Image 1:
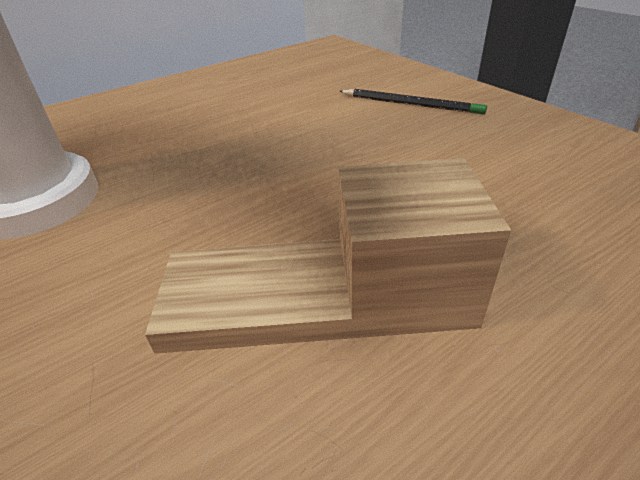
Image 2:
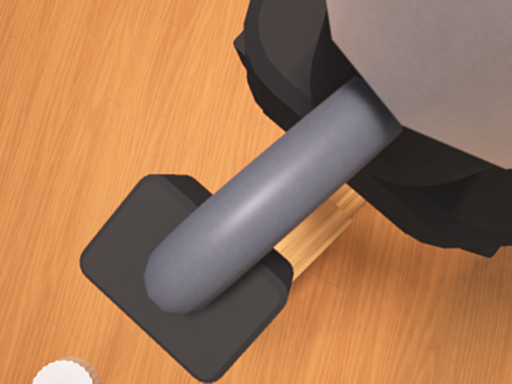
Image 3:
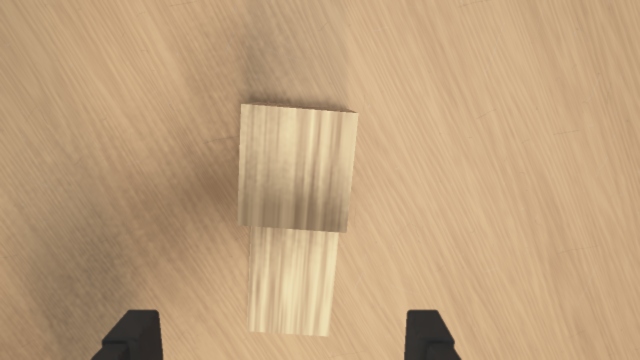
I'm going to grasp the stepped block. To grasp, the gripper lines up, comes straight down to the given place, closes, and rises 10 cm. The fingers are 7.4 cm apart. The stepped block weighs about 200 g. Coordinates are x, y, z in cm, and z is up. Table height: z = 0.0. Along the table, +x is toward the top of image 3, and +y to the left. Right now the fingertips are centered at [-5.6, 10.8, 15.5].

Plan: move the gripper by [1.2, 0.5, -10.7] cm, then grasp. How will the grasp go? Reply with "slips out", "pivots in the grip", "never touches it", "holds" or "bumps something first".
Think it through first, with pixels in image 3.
Open fingertips: [226, 201] and [354, 201]
Their height above the table: 4.8 cm
Way in: clear.
The fingers overlap it by 1.5 cm from their tips.
Width at the pads: 6.0 cm
Once gripped, the pads press on it head-on.
Weight: about 200 g
Center of mass: [296, 192], 0.1 cm horizontally from the middle of where it's gripped
The pads can hold that.
Answer: holds

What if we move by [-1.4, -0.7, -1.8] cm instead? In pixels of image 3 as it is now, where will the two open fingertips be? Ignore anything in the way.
[205, 338] and [410, 338]

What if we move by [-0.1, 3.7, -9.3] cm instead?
[163, 232] and [299, 232]
